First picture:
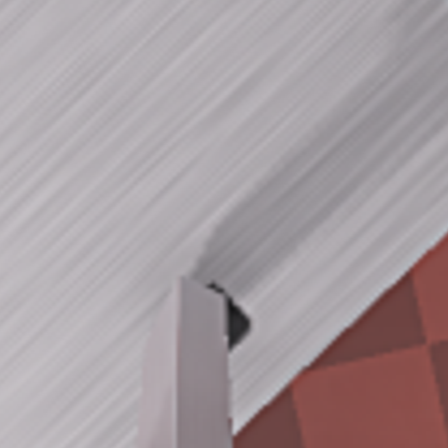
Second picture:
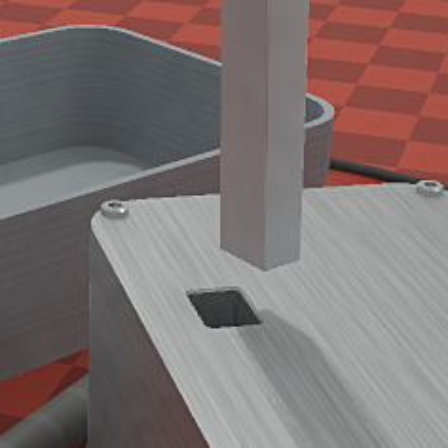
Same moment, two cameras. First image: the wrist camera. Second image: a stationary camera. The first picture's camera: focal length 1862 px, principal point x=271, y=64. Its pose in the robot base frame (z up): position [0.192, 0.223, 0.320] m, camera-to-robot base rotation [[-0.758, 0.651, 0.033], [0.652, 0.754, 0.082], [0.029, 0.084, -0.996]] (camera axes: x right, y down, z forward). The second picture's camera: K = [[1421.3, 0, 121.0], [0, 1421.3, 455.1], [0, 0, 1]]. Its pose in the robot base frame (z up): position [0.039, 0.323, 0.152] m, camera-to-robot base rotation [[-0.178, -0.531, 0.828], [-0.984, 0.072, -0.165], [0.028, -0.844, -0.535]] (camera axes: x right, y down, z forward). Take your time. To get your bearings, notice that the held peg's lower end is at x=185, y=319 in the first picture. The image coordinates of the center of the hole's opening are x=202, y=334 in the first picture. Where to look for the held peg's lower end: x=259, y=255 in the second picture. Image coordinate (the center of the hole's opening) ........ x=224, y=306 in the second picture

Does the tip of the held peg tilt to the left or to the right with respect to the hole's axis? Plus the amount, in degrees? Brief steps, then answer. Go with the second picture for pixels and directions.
Tip at x=259, y=255
30 mm back along its center line: x=263, y=59
If it were straight, that would be at x=276, y=60
The difference has a component of 13.0 px to the left
At about 7.05 px/mm, that's 13.0 / 7.05 = 1.8 mm
Its back end leans asin(1.8 / 30) = 3° that way, so its tip points to the right
Answer: 3 degrees right
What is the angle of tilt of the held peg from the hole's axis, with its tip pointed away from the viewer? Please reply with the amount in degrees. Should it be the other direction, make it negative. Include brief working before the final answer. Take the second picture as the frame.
If it were straight, the held peg would be seen about 66° from end-on
It's seen about 67° from end-on
Its back end leans 67 - 66 = 1° away from the viewer, so its tip points toward the viewer
Answer: -1
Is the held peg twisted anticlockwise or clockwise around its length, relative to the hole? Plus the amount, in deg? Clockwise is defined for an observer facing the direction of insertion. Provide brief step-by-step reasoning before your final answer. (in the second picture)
Across its tip, its midline runs from x=240, y=260 to x=278, y=249
Matched to the hole, that would run from x=237, y=257 to x=281, y=252
So it's rolled about 19° anticlockwise
Answer: 19 degrees anticlockwise
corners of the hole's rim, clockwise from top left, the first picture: x=149, y=343, x=212, y=282, x=254, y=325, x=191, y=385
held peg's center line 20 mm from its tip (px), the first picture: x=184, y=362
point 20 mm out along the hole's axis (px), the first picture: x=200, y=368
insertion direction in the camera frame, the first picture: [-0.03, -0.08, 1.00]
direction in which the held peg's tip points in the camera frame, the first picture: [-0.04, -0.15, 0.99]
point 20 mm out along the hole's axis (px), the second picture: x=233, y=186
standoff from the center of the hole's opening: 9.1 mm
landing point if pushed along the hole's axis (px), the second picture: x=254, y=308
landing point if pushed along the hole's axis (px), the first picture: x=186, y=305
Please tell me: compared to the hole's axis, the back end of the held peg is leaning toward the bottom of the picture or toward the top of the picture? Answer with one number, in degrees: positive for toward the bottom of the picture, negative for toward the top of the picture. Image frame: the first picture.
4
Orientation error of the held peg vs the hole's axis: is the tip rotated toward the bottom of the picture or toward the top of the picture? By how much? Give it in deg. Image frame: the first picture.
4 degrees up
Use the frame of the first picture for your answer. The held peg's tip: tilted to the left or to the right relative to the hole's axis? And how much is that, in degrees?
1 degree left
